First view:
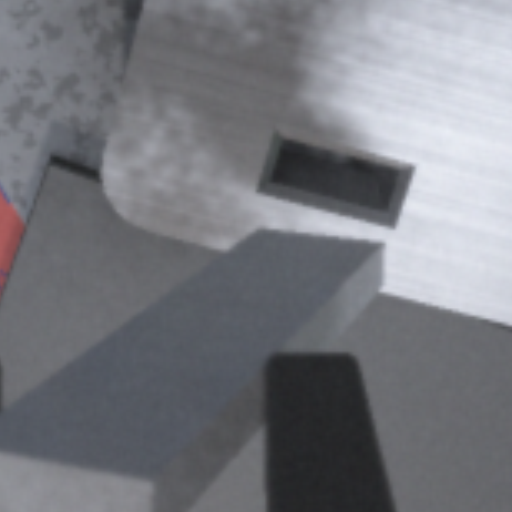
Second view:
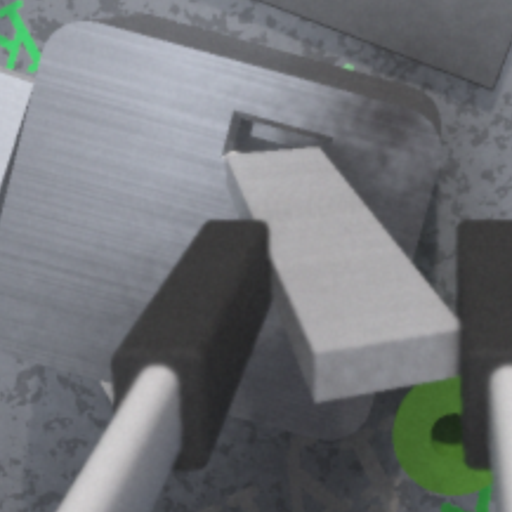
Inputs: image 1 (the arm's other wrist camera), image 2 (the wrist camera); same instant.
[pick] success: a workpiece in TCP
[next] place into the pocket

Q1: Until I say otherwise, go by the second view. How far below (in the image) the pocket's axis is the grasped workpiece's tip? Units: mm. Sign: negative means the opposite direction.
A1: -2
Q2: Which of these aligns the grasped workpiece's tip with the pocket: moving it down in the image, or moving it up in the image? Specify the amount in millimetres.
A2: Down, 2 mm
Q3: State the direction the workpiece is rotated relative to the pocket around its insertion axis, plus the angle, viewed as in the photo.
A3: counterclockwise, 16°
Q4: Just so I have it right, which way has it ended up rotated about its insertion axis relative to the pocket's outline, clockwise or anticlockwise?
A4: Anticlockwise
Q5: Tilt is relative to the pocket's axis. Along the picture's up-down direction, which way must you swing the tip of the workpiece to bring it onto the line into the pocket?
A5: Downward
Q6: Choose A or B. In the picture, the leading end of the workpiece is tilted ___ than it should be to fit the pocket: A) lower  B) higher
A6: B
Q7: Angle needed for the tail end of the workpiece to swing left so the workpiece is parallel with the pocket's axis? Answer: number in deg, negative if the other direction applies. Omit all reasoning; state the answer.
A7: 20
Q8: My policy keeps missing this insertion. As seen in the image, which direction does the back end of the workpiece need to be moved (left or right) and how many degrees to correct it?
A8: Left, 20 degrees
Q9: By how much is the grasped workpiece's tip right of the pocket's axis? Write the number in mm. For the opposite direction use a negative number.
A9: 4
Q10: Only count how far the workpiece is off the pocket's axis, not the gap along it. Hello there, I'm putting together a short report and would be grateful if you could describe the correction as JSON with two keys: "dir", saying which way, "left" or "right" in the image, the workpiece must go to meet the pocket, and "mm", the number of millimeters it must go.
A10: {"dir": "left", "mm": 4}
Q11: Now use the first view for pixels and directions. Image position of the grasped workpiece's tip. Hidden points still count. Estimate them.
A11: [320, 256]
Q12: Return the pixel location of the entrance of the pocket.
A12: [335, 179]
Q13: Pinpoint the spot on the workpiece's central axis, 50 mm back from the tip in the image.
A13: [167, 392]
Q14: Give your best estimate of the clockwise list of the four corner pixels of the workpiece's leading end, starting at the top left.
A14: [259, 227], [385, 241], [383, 285], [258, 269]
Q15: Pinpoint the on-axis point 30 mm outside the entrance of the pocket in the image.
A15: [353, 255]
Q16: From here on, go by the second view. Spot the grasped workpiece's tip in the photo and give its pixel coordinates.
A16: [273, 165]
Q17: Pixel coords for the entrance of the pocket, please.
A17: [277, 147]
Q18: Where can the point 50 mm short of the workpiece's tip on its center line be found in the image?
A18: [340, 278]
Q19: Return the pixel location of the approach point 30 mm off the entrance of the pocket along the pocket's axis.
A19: [247, 179]
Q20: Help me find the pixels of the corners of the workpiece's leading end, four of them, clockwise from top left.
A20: [225, 154], [318, 146], [318, 176], [226, 185]
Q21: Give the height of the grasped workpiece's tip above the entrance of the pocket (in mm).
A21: 26 mm
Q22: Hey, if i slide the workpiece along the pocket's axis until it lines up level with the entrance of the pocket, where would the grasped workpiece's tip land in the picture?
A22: [295, 140]
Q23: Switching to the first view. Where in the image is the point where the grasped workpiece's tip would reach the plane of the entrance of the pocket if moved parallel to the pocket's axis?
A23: [309, 189]
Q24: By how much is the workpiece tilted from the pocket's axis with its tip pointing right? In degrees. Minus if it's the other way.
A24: 19
